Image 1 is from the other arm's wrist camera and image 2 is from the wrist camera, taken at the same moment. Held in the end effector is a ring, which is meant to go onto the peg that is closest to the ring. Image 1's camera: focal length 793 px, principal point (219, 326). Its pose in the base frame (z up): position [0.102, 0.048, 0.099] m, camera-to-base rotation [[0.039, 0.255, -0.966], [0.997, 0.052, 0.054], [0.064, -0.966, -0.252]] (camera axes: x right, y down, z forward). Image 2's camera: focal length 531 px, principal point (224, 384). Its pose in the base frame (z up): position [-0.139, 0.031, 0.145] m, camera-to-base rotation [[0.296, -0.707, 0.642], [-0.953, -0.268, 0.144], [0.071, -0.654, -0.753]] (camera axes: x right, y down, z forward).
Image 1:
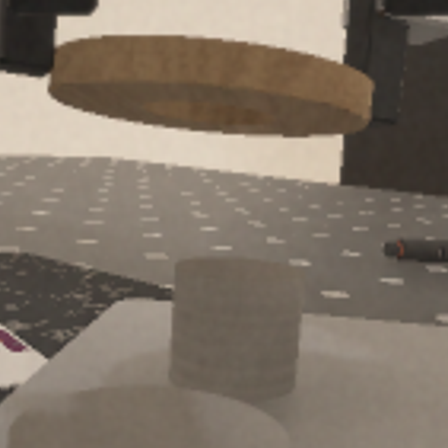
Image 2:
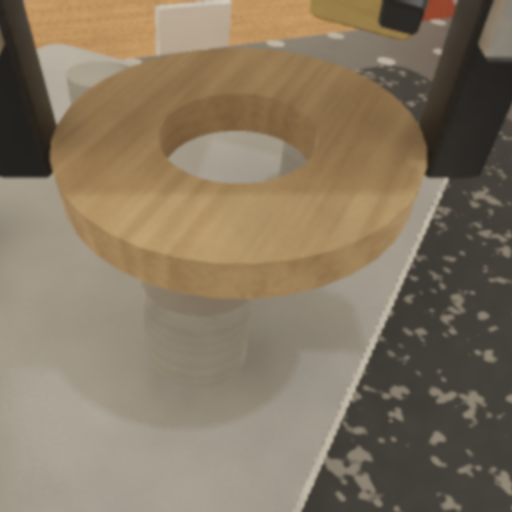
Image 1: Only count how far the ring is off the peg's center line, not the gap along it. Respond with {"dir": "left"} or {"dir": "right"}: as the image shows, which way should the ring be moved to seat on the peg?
{"dir": "right"}
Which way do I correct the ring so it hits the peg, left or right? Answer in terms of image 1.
right
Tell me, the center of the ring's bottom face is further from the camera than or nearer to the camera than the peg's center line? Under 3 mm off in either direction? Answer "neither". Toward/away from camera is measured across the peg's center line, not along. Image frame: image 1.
Further
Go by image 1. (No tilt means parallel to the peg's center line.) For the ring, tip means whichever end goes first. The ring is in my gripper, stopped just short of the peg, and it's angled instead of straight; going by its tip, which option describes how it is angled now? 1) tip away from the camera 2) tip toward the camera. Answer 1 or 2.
2
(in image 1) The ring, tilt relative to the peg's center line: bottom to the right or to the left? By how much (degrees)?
Left, 1°
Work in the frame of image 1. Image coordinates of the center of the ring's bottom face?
(209, 113)
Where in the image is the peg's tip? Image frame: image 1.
(239, 268)
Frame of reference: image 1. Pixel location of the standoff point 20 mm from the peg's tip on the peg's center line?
(247, 162)
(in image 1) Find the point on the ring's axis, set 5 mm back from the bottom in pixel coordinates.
(211, 86)
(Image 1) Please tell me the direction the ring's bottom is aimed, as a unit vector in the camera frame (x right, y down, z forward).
[-0.09, 0.99, 0.12]
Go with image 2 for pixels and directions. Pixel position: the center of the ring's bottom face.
(237, 172)
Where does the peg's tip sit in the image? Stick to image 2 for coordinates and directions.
(199, 278)
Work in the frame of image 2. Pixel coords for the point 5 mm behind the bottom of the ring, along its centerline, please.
(237, 145)
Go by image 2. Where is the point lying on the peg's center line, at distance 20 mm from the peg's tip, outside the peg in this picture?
(202, 194)
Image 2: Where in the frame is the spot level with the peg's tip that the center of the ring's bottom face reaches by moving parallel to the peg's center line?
(225, 299)
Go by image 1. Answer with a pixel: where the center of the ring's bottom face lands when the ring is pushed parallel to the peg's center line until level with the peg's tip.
(200, 262)
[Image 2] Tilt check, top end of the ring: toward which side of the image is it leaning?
Left
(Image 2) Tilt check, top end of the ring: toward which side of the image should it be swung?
Right
